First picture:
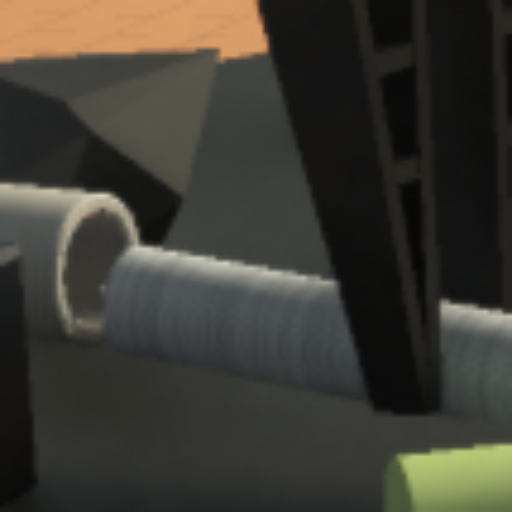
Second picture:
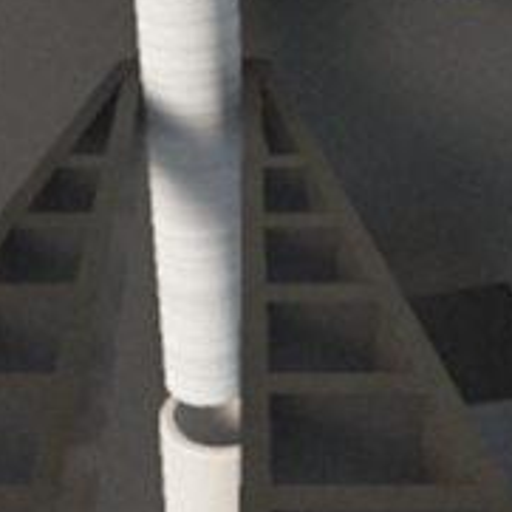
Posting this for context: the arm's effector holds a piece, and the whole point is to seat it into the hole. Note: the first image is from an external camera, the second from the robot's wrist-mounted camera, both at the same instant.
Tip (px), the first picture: [129, 299]
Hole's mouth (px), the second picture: [221, 413]
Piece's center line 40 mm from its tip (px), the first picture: [442, 359]
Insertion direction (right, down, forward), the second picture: [0.02, 0.90, 0.44]
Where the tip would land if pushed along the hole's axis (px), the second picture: [211, 397]
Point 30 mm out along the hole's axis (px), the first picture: [328, 295]
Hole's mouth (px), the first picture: [99, 270]

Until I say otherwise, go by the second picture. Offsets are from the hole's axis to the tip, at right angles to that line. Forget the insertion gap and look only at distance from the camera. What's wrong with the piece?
Too far from the camera.

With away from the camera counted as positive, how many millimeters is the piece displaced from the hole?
3.3 mm

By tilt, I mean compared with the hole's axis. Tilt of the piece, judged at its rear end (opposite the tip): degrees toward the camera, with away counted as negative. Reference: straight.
-4°
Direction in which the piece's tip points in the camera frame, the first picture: [-0.83, -0.26, 0.49]
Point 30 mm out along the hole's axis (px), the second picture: [214, 217]
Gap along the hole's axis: 2.7 mm
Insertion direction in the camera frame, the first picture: [-0.82, -0.21, 0.53]
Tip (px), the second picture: [211, 381]

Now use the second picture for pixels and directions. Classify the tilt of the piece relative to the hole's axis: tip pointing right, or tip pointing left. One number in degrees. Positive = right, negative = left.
1
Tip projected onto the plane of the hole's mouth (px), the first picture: [109, 297]

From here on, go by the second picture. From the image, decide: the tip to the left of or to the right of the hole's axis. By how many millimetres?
Left, 1.2 mm

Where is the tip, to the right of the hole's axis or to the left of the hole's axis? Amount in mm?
Left, 1.2 mm
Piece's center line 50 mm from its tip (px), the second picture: [188, 20]

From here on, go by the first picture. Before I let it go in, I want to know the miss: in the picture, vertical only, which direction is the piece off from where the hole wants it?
Down

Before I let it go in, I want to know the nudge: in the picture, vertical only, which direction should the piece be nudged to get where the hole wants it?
Up
